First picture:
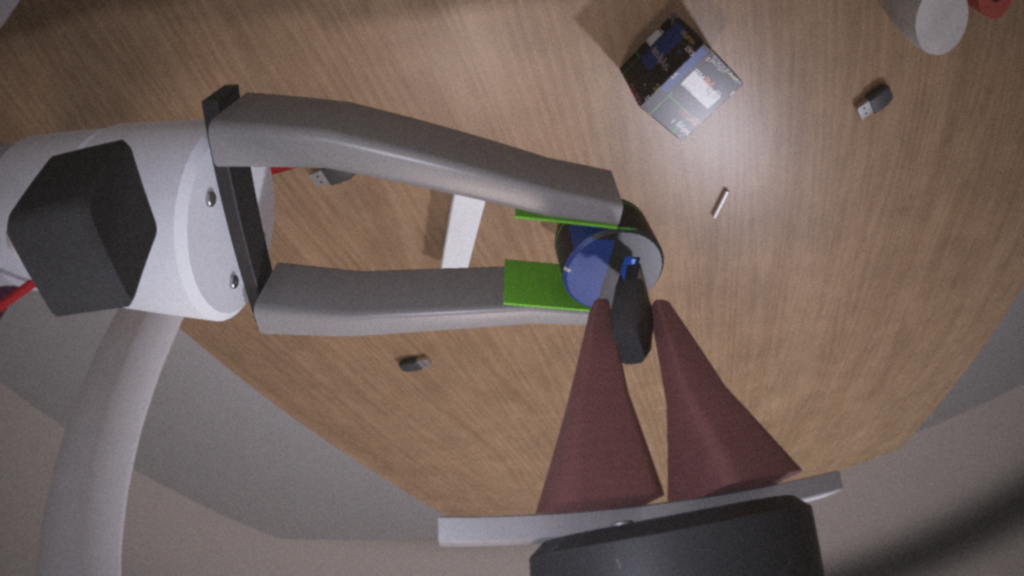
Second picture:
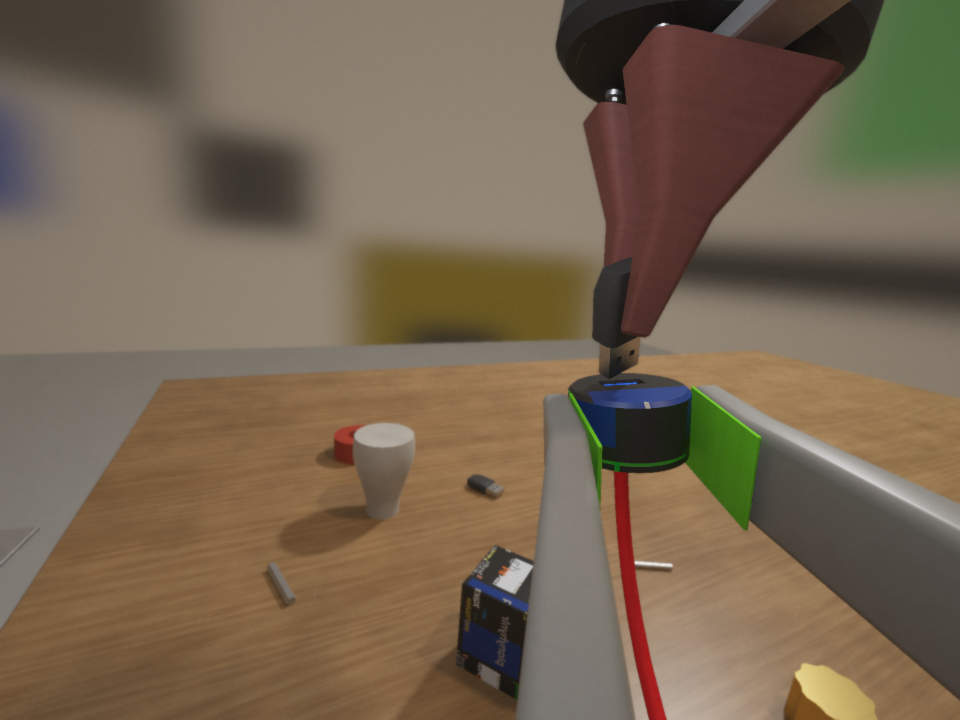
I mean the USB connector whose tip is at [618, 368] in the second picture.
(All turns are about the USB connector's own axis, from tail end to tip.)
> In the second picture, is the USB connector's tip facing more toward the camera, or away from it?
Away
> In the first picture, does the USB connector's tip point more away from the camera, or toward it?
Away
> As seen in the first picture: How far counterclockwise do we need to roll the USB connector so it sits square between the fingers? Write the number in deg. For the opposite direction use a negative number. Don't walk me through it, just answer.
-29
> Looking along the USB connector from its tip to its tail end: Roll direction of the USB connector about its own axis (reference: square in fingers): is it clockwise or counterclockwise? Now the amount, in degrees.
Clockwise, 29°
